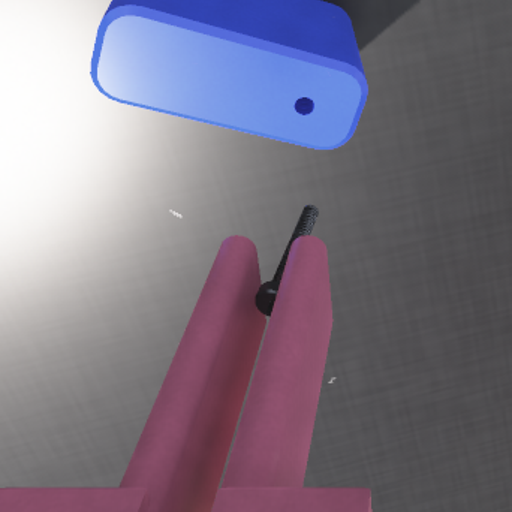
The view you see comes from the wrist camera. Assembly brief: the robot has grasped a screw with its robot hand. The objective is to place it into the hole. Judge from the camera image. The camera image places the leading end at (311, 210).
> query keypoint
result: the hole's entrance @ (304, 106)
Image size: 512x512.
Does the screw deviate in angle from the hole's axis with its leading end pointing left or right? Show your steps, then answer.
Leading end at (311, 210)
20 mm back along its center line: (281, 281)
If it were straight, that would be at (316, 277)
The difference has a component of 35.9 px left
At about 6.26 px/mm, that's 35.9 / 6.26 = 5.7 mm
Its rear end leans asin(5.7 / 20) = 17° that way, so its leading end points right
Answer: Right
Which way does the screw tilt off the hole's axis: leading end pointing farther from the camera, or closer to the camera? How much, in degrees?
Closer, 2 deg
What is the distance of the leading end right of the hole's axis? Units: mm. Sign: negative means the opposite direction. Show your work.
Leading end at (311, 210), hole at (304, 106)
Gap along the axis ≈ 33.5 mm
Pushed straight in, it lands at (304, 127)
Its miss has a component of 2.0 px left
Scale that way ≈ 4.62 px/mm
Offset = 2.0 / 4.62 = 0.4 mm
Answer: -0.4
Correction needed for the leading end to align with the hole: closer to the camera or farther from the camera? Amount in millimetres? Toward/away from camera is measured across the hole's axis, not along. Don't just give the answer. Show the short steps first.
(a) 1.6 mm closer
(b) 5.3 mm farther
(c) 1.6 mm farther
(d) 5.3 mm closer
Leading end at (311, 210), hole at (304, 106)
Gap along the axis ≈ 33.5 mm
Pushed straight in, it lands at (304, 127)
Its miss has a component of 21.7 px farther from the camera
Scale that way ≈ 4.07 px/mm
Offset = 21.7 / 4.07 = 5.3 mm
Answer: d
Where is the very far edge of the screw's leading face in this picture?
(311, 217)
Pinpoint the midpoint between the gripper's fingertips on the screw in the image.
(279, 280)
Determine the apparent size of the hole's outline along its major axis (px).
20 px
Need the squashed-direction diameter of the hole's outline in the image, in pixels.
18 px
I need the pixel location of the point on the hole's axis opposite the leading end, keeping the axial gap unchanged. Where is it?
(311, 185)
